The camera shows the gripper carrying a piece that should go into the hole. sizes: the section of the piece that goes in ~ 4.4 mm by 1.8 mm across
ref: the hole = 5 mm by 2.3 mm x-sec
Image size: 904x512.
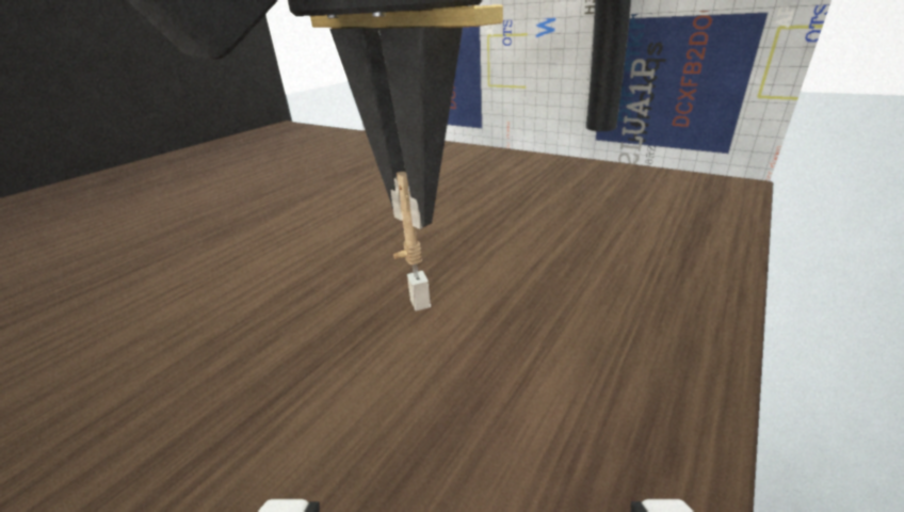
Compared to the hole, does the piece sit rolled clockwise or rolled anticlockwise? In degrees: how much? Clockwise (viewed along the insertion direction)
Unclear from this view: probably between 26° clockwise and 35° anticlockwise. A closer look or another angle would help.
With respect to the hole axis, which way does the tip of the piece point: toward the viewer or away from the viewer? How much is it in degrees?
Toward, 1°
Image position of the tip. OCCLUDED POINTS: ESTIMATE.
(416, 277)
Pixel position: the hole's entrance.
(417, 277)
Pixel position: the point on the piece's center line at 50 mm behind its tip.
(405, 198)
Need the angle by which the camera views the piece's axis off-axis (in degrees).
58°
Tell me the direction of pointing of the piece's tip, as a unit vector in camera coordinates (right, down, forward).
[0.07, 0.87, 0.49]
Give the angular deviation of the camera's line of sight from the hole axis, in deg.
57°
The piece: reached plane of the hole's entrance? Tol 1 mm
Yes
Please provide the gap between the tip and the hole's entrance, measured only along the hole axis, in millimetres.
0 mm
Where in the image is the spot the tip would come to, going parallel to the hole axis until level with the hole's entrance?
(416, 277)
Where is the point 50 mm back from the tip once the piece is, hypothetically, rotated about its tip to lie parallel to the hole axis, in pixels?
(406, 199)
